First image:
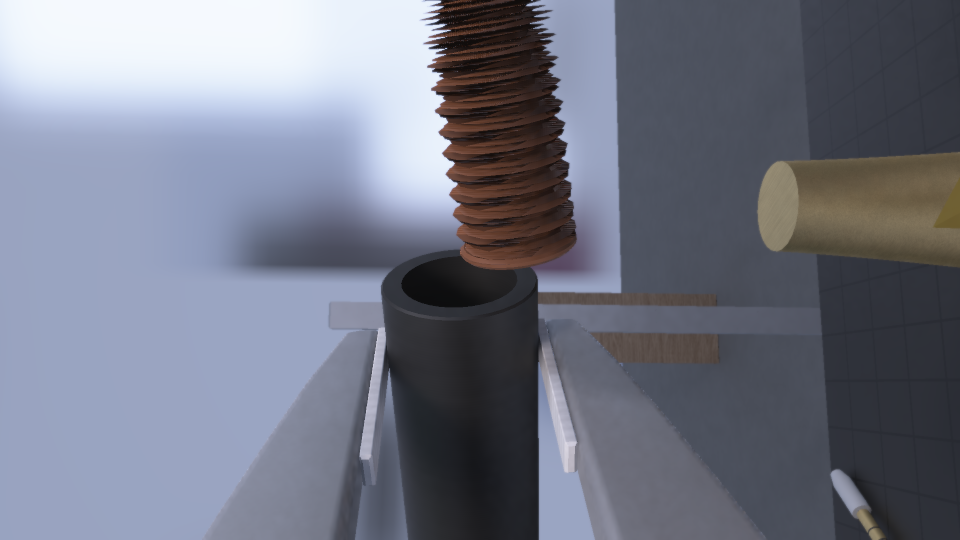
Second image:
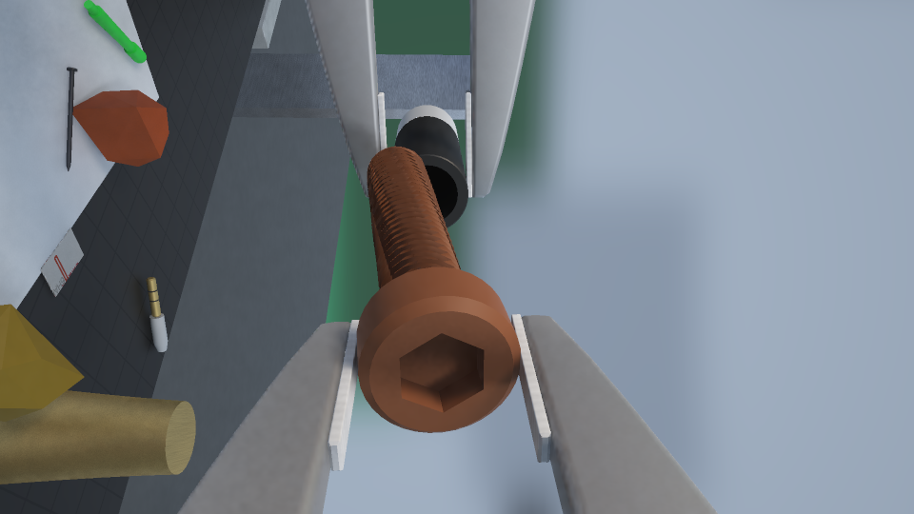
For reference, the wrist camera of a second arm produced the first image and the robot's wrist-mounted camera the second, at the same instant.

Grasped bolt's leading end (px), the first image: (519, 248)
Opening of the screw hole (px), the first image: (459, 279)
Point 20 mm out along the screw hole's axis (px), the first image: (453, 176)
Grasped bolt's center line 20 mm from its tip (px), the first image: (501, 128)
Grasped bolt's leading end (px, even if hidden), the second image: (396, 173)
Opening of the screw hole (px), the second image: (427, 194)
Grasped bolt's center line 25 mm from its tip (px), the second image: (402, 200)
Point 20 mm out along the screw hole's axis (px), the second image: (427, 212)
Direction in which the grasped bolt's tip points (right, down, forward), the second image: [-0.16, -0.44, 0.89]
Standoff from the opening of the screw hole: 10.5 mm
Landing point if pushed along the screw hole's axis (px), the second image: (397, 165)
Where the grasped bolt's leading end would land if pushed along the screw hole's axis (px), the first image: (520, 304)

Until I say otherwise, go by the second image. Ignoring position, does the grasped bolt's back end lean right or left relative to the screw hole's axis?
Right

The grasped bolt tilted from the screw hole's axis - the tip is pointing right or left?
Left

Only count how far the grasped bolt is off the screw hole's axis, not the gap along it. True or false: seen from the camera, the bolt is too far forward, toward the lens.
True

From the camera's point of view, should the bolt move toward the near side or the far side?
Toward the far side.

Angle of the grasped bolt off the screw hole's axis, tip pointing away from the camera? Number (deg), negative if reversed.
-3

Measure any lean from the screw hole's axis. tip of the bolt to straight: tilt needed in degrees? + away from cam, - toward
+3°
